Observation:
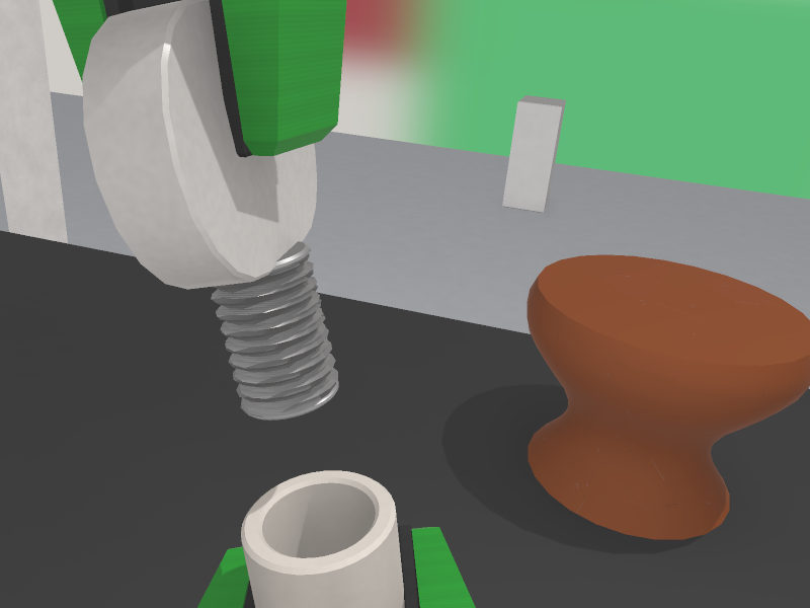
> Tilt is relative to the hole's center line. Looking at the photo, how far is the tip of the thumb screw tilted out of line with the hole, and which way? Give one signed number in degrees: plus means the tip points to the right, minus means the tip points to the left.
4°
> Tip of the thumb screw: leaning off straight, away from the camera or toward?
Toward
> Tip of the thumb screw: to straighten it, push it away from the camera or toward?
Away
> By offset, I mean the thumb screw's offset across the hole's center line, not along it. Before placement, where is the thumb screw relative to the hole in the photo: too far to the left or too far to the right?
It's too far to the left.
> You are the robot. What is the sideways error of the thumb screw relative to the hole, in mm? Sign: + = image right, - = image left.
-0.8 mm
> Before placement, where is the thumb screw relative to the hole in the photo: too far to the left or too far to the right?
It's too far to the left.
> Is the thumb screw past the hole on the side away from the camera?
Yes
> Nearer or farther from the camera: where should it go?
nearer
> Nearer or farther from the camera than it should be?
farther
